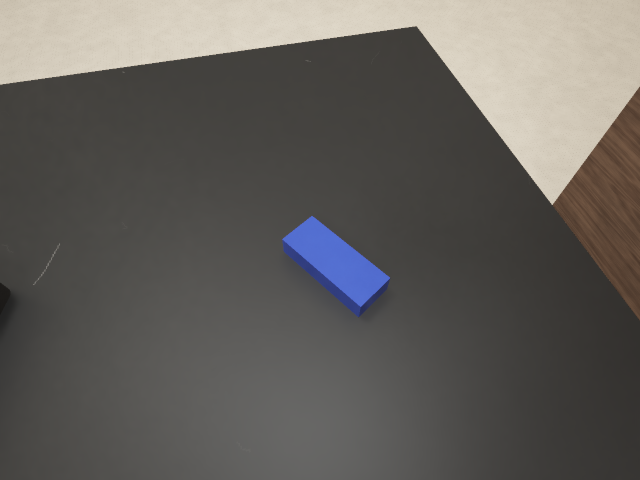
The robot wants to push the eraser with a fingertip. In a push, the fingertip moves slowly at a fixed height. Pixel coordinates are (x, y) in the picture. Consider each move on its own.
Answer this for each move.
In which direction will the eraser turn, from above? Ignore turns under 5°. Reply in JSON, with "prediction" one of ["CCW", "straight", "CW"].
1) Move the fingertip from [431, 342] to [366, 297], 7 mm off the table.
{"prediction": "straight"}
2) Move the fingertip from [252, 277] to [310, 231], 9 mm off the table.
{"prediction": "CW"}
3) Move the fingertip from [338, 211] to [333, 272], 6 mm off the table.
{"prediction": "CCW"}
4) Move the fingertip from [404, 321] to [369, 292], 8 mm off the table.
{"prediction": "straight"}
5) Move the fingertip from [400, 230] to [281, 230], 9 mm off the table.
{"prediction": "CCW"}
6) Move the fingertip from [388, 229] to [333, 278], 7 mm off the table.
{"prediction": "CW"}
